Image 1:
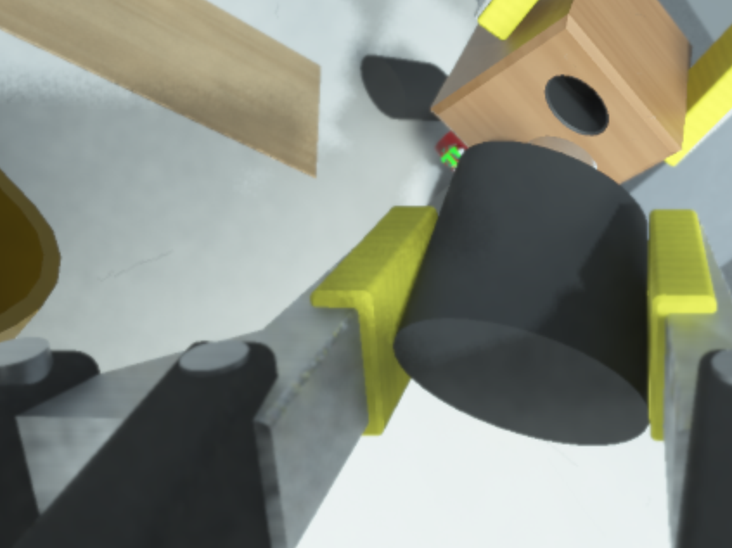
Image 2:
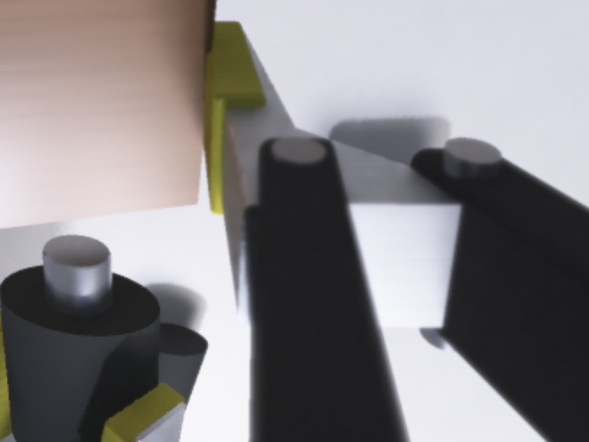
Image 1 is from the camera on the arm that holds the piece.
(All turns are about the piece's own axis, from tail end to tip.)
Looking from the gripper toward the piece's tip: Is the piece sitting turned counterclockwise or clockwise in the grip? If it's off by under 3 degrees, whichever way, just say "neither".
Clockwise
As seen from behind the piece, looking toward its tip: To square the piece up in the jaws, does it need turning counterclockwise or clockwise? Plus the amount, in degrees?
Counterclockwise, 28 degrees
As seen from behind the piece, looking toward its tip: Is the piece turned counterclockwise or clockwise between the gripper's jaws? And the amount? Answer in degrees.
Clockwise, 28 degrees
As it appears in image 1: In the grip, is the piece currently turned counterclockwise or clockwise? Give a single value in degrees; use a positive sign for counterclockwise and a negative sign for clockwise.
-28
